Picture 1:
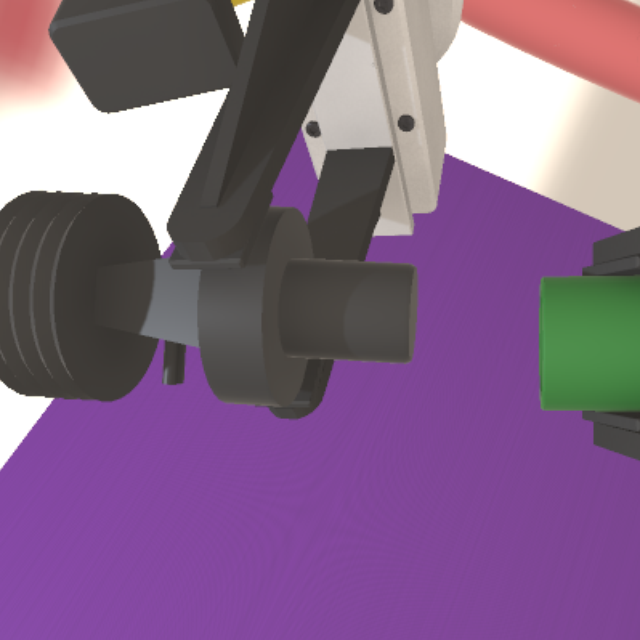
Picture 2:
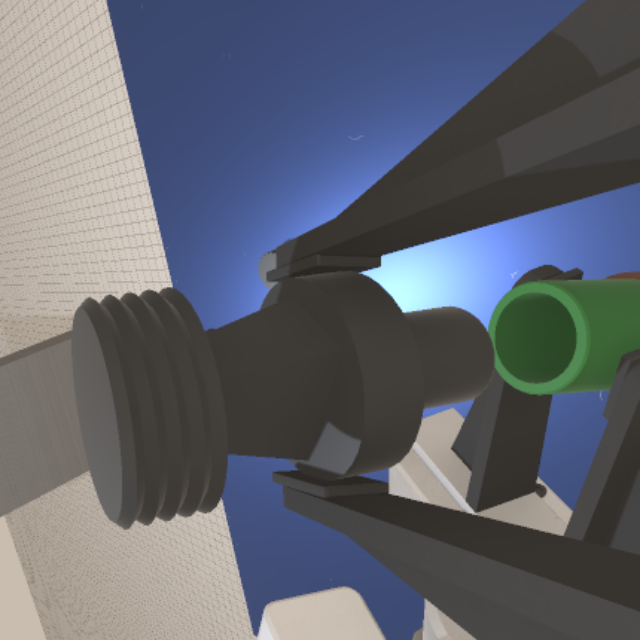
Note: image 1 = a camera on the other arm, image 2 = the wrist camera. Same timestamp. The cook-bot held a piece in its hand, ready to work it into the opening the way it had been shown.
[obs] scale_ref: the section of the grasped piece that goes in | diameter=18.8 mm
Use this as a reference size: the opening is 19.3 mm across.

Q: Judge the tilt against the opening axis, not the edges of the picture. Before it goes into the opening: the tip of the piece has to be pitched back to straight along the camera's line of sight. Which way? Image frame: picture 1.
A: Toward the lens

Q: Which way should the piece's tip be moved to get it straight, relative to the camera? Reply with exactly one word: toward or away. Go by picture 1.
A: toward

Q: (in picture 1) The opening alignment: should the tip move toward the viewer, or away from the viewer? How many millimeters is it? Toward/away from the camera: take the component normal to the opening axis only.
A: Toward, 1 mm

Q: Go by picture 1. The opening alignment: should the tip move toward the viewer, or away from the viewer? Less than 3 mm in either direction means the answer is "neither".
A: neither

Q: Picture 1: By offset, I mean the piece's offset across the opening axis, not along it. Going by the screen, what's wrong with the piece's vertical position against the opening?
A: It's high

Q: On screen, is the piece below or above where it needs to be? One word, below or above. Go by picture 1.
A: above

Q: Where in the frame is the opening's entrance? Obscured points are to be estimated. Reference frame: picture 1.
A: [540, 343]

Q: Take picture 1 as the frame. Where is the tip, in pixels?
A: [413, 314]

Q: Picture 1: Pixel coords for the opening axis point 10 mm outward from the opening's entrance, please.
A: [485, 343]

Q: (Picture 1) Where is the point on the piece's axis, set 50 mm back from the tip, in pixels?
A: [153, 300]

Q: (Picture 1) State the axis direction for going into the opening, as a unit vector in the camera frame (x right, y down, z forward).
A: [0.99, 0.00, -0.14]

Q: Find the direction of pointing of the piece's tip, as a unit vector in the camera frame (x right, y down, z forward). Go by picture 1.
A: [1.00, 0.05, -0.06]

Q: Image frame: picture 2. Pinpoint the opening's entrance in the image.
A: [532, 338]

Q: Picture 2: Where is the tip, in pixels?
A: [456, 353]

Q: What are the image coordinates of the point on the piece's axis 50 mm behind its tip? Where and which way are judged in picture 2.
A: [217, 393]

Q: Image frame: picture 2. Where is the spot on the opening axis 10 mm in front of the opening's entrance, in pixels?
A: [492, 339]

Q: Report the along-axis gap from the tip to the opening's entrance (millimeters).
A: 23 mm

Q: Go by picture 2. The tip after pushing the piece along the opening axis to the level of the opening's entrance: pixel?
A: [555, 348]

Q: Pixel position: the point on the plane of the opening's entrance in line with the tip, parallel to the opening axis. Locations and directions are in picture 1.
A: [540, 313]

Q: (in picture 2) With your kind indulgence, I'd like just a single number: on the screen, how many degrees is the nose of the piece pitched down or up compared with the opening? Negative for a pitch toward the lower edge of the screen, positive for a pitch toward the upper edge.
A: +5.7°
